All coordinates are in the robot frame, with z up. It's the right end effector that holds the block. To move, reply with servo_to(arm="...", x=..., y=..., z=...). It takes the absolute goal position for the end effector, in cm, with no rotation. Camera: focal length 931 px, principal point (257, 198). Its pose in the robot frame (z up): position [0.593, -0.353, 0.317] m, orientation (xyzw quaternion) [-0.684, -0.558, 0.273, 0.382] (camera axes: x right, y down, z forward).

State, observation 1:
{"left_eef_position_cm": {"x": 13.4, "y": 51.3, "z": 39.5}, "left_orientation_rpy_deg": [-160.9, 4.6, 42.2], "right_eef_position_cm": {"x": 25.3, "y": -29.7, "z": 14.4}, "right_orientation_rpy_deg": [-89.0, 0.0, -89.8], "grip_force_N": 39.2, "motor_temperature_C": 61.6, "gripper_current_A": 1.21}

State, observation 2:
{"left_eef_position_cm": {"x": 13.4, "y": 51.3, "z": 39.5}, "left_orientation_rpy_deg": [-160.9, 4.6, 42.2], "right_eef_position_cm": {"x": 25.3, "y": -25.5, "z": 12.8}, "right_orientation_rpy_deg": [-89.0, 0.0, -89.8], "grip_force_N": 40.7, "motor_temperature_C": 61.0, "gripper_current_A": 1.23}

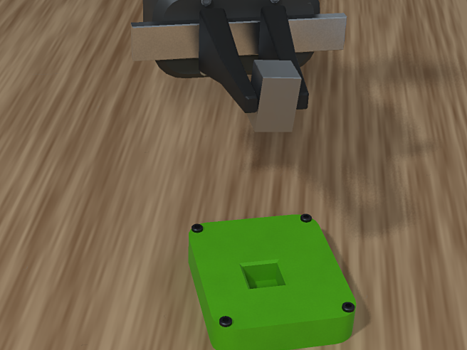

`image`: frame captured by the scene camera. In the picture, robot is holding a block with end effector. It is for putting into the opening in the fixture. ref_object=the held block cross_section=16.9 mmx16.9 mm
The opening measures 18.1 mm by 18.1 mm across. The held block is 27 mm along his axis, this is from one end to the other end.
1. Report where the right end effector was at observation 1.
{"x": 25.3, "y": -29.7, "z": 14.4}
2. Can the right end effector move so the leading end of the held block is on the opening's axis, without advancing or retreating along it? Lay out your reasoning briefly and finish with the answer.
Now at {"x": 25.3, "y": -25.5, "z": 12.8}
Move by {"x": 0.0, "y": 0.3, "z": 0.0}
x: 25.3 + 0.0 = 25.3
y: -25.5 + 0.3 = -25.2
z: 12.8 + 0.0 = 12.8
Answer: servo_to(arm="right", x=25.3, y=-25.2, z=12.8)
